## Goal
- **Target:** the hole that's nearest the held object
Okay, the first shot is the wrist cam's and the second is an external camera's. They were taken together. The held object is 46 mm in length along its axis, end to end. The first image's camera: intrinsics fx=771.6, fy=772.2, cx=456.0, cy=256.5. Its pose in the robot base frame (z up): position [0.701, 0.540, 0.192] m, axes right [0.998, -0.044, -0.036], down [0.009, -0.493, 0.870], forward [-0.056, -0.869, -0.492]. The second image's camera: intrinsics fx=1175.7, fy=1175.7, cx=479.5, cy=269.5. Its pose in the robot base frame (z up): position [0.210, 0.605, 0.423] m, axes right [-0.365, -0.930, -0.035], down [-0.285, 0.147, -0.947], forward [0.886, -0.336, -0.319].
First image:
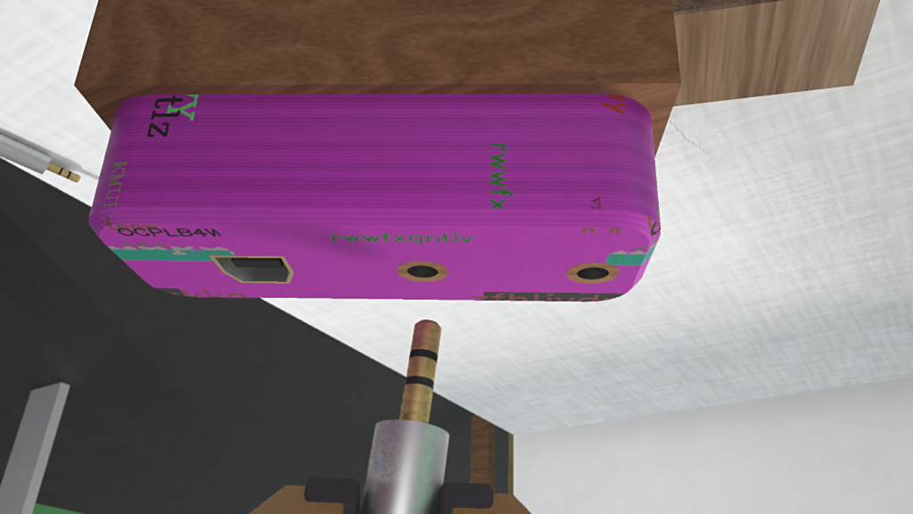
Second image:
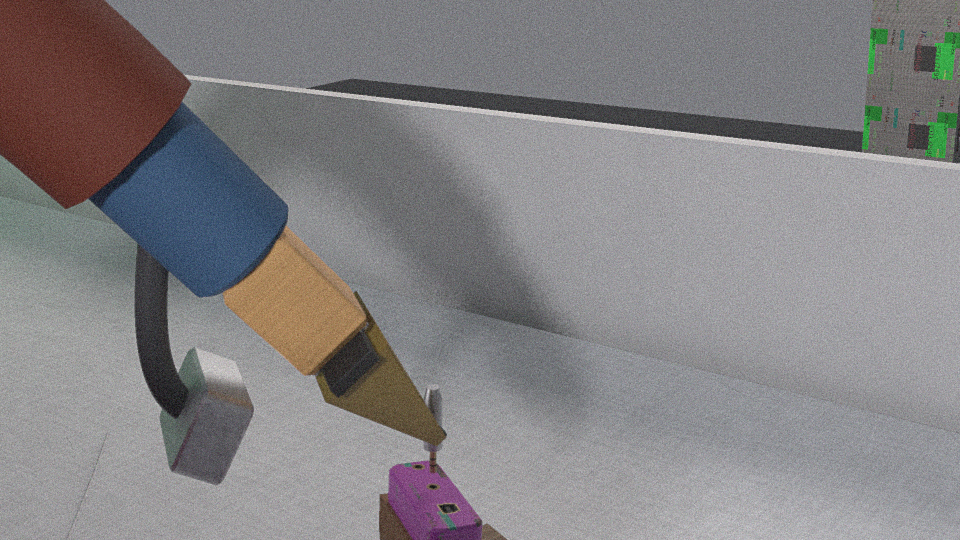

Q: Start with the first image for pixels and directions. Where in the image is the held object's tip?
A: (428, 323)
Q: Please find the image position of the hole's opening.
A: (422, 271)
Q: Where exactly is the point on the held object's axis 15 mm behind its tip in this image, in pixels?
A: (411, 439)
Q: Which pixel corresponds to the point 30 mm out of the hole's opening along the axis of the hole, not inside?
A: (409, 510)
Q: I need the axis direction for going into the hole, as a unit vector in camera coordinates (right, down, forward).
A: [0.03, -0.91, 0.41]
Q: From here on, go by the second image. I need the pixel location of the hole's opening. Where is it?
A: (433, 486)
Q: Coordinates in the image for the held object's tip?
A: (433, 472)
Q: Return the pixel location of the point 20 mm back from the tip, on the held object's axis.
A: (432, 436)
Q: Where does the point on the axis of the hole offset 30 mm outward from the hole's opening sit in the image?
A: (435, 429)
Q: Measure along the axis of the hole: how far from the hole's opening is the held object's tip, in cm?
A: 0.7 cm
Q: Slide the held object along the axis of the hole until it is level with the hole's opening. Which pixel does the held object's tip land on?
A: (432, 485)
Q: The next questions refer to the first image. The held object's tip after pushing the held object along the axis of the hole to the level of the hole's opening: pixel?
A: (431, 271)
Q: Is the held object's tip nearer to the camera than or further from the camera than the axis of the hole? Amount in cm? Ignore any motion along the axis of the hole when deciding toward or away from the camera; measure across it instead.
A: 0.0 cm
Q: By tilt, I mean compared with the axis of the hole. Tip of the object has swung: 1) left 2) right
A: 2
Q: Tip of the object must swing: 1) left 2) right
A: 1
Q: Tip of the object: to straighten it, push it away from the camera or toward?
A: Toward
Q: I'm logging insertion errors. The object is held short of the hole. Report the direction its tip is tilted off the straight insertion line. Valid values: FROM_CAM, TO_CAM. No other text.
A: FROM_CAM
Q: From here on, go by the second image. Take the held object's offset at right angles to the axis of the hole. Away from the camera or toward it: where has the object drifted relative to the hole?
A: Away from it
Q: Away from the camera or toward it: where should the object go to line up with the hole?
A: Toward it
